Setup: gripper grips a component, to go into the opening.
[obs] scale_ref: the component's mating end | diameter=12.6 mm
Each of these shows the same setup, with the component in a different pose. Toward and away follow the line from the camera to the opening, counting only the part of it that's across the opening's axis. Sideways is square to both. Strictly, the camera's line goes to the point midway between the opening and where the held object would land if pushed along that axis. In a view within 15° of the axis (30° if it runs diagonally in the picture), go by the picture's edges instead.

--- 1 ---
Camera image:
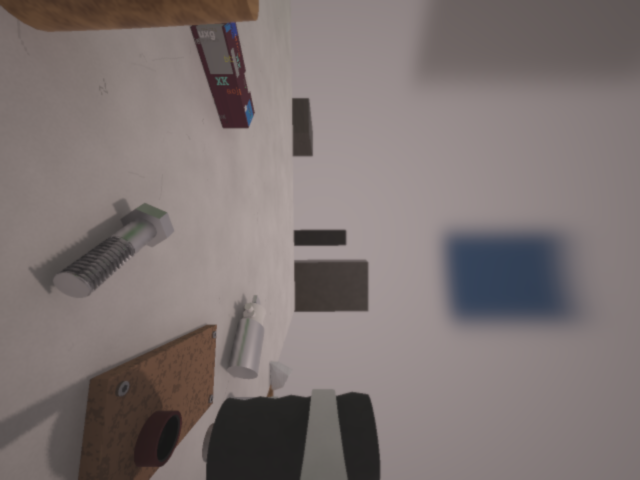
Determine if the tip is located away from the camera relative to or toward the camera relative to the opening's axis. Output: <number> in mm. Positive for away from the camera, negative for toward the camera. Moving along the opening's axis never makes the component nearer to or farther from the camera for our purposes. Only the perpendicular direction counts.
-2.3
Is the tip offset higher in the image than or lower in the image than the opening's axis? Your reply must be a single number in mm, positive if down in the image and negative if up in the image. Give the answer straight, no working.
1.6
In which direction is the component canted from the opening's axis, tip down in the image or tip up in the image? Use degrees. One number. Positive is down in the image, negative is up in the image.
1.9

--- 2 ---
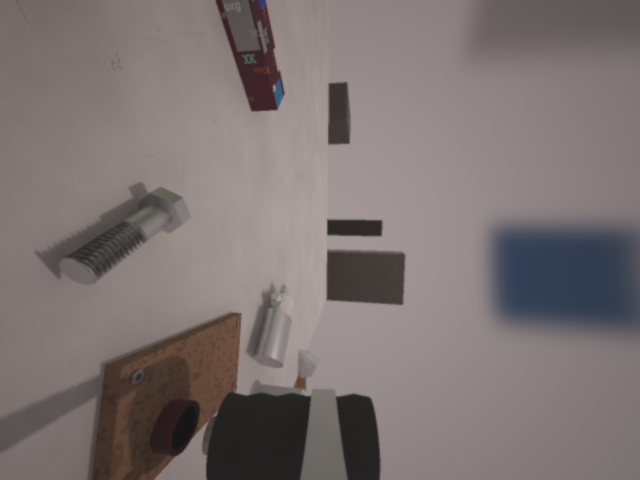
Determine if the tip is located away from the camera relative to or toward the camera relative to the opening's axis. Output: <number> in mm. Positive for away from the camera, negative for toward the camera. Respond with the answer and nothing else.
2.0
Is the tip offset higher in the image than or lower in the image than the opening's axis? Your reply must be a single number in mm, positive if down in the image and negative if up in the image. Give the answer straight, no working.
1.4
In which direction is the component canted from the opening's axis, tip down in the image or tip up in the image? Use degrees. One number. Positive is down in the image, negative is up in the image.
5.9

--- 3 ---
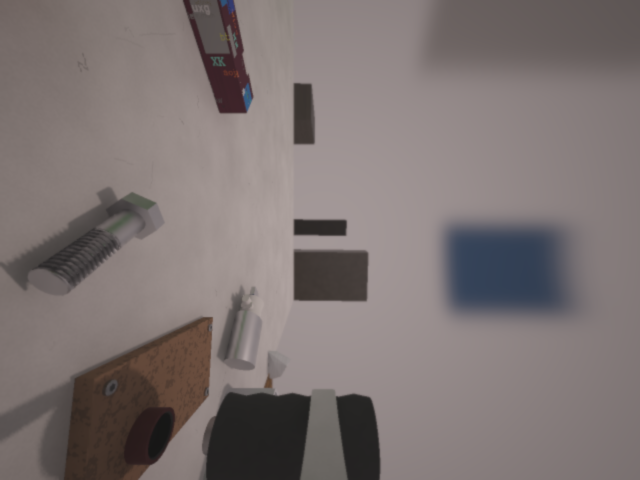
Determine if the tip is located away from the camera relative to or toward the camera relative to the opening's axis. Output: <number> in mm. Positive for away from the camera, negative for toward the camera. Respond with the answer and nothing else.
0.0
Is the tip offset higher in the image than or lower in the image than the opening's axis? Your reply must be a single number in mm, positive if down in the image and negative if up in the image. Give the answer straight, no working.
0.0
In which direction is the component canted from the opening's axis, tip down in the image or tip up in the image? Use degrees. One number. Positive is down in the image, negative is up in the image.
0.0

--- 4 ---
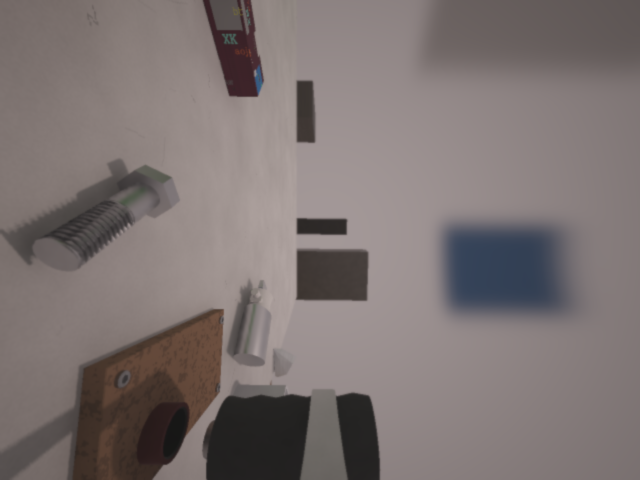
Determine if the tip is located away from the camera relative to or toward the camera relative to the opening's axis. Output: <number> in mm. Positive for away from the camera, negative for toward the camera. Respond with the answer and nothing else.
13.0
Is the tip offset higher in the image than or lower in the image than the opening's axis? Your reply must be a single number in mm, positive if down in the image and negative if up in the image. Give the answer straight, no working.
2.1
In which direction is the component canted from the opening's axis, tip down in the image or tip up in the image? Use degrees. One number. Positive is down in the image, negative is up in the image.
1.4

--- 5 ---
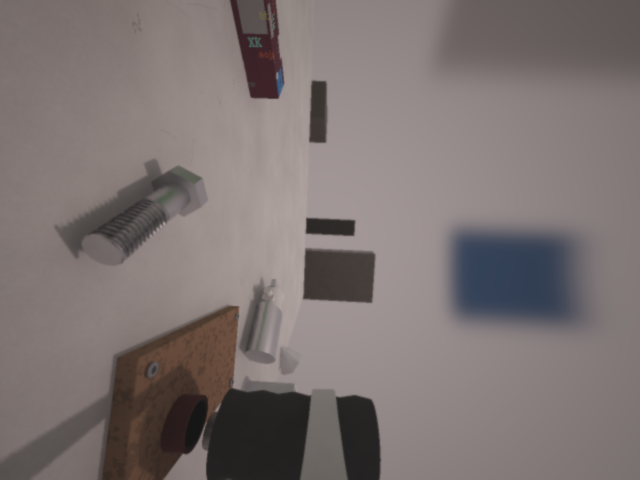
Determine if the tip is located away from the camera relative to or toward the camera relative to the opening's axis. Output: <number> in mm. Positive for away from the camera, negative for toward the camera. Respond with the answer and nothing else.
8.0
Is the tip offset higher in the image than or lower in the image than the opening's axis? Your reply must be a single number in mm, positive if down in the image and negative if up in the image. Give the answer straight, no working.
2.0
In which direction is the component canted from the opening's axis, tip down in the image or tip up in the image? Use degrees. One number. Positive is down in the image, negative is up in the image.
0.5

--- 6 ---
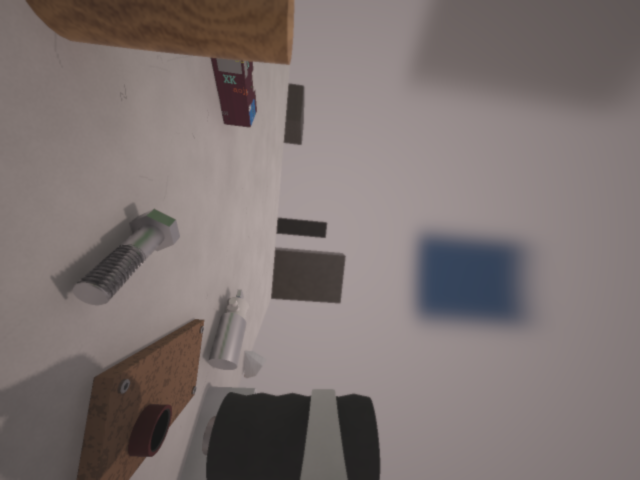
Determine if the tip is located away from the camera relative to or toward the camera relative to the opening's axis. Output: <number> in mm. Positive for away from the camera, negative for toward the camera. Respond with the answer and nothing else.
-13.8
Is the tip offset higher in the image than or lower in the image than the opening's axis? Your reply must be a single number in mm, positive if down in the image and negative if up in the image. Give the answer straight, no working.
1.6
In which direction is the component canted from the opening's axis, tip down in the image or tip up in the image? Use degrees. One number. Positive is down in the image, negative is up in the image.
0.3

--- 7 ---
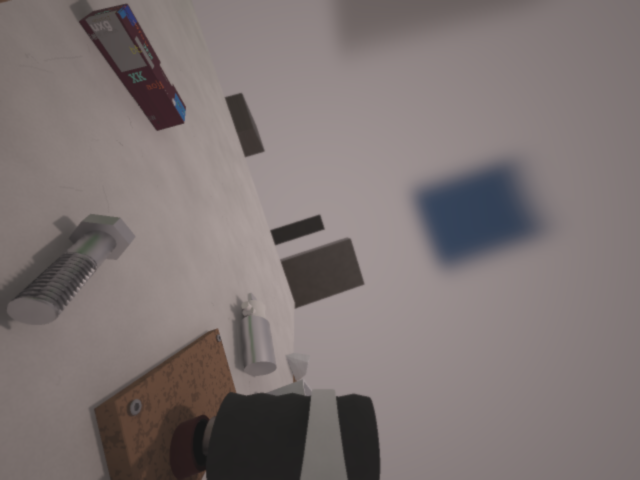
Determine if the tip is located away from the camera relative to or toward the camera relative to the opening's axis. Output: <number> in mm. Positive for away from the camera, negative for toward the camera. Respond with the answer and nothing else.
0.8
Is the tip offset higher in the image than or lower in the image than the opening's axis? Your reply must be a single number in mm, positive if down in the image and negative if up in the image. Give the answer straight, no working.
-1.4
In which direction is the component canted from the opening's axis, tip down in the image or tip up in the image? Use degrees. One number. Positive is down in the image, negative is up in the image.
-18.3

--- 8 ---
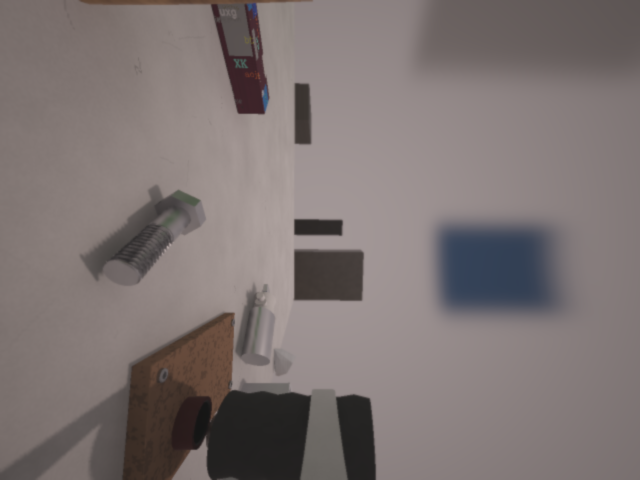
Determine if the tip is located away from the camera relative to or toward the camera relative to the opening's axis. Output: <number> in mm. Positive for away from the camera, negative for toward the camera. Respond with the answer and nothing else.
2.4
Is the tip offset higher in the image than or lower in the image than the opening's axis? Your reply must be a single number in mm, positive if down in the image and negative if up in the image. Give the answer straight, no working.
2.9
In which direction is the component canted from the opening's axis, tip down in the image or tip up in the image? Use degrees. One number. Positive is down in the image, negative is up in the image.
-2.6
